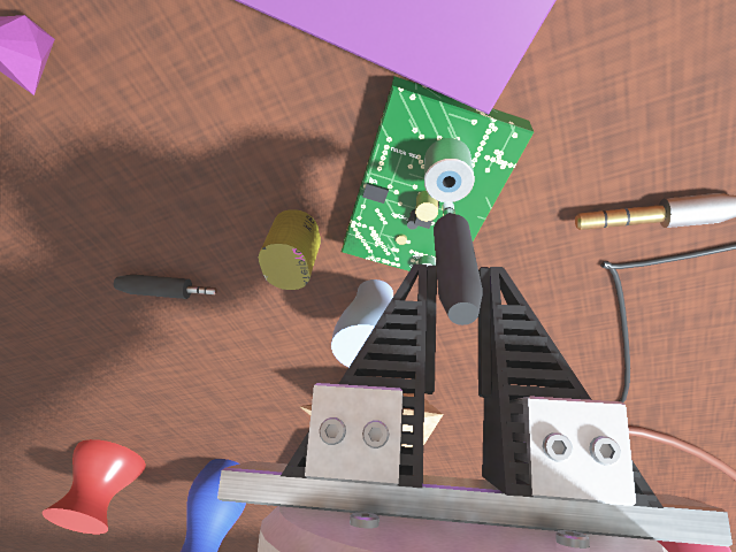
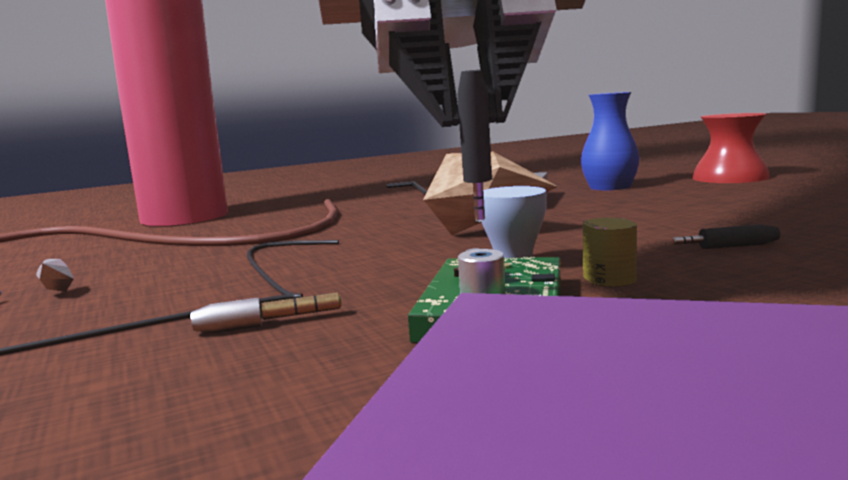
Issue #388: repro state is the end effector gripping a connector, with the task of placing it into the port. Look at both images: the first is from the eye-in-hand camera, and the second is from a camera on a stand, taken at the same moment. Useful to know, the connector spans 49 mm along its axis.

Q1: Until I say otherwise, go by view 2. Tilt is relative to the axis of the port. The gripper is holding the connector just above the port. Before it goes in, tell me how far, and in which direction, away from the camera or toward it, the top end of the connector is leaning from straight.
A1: 5 degrees, toward the camera
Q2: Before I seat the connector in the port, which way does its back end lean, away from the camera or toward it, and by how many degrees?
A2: Toward the camera, by 5 degrees.
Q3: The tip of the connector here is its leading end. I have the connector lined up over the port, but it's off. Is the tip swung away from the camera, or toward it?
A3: Away from the camera.
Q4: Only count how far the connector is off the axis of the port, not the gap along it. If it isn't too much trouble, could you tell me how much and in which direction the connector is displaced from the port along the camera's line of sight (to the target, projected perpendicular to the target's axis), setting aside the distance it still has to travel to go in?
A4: 1.6 mm away from the camera
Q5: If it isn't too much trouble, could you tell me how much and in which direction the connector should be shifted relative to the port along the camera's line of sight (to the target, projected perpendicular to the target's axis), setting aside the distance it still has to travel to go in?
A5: 1.6 mm toward the camera
